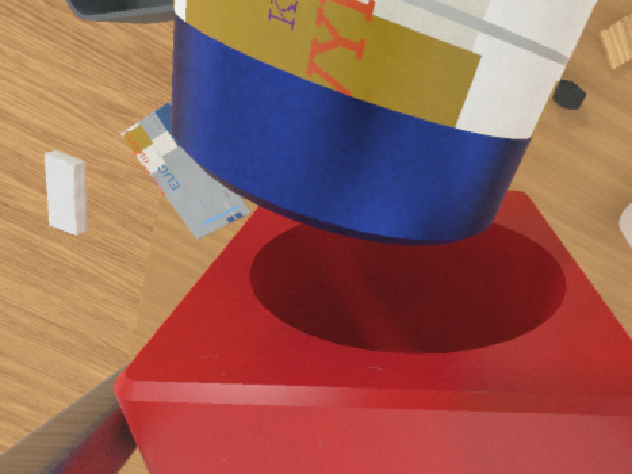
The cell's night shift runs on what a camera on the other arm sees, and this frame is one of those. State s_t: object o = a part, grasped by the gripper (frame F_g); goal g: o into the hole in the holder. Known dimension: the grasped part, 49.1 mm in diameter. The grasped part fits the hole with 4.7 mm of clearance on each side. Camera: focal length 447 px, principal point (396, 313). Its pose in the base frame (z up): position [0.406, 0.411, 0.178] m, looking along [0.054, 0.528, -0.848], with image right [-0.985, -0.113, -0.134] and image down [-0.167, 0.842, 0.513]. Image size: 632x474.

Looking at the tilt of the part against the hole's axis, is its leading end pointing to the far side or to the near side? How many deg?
2° to the far side
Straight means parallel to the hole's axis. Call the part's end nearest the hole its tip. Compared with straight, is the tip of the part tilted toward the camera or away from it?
The tip is tilted 2° away from the camera.
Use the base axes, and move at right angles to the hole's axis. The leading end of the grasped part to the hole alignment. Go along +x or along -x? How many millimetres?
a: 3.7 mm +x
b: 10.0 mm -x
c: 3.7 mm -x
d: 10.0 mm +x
b
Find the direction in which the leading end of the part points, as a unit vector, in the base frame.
[0.20, 0.98, -0.01]
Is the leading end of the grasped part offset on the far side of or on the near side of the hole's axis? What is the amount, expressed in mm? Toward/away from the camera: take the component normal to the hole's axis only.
5.8 mm to the near side
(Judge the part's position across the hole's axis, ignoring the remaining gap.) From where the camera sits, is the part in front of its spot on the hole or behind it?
in front
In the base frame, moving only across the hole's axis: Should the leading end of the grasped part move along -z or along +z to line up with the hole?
-z
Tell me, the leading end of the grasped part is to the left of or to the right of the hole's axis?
left
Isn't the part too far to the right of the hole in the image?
No
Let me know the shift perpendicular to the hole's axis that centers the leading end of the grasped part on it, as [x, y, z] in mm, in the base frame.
[-10.0, -1.0, -7.6]
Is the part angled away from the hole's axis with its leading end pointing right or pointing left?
left
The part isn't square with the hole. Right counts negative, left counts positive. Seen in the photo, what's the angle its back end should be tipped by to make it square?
16°
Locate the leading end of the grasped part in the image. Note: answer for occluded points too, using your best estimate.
(343, 171)
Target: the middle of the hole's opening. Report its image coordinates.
(407, 260)
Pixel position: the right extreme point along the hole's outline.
(557, 261)
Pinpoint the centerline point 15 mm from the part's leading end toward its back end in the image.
(369, 69)
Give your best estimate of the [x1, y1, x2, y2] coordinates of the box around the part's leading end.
[187, 117, 476, 245]
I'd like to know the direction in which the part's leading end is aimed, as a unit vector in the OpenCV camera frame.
[-0.30, 0.78, 0.54]
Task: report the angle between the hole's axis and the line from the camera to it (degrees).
64
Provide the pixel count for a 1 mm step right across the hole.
5.2
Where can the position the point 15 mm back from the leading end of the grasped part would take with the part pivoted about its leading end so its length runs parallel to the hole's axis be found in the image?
(339, 63)
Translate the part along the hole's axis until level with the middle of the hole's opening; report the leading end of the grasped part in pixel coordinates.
(347, 273)
